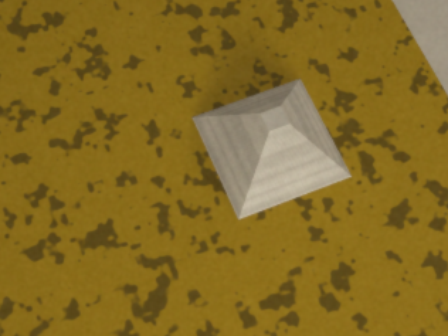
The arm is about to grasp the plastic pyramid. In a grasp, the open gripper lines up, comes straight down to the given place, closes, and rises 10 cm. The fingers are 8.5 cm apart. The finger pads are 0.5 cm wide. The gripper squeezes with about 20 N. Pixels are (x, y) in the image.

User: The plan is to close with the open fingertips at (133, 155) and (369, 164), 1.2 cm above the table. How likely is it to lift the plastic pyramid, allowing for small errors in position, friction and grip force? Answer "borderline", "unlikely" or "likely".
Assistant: unlikely
